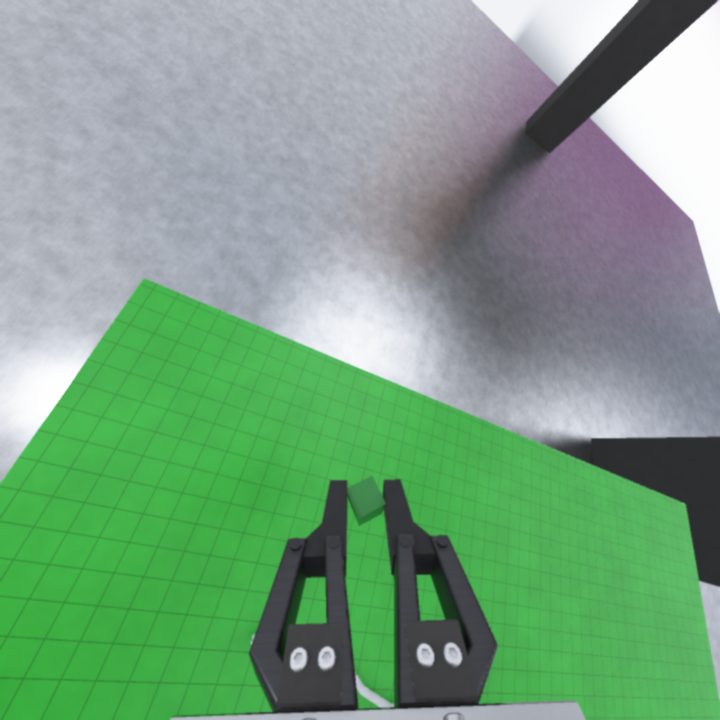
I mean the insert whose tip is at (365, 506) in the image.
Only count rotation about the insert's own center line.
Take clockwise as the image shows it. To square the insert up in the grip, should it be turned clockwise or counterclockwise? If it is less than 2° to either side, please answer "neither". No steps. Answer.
clockwise

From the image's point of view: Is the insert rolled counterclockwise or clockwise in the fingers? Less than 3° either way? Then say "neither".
counterclockwise

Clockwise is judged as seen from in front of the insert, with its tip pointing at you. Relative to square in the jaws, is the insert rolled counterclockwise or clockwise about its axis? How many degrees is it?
24° clockwise
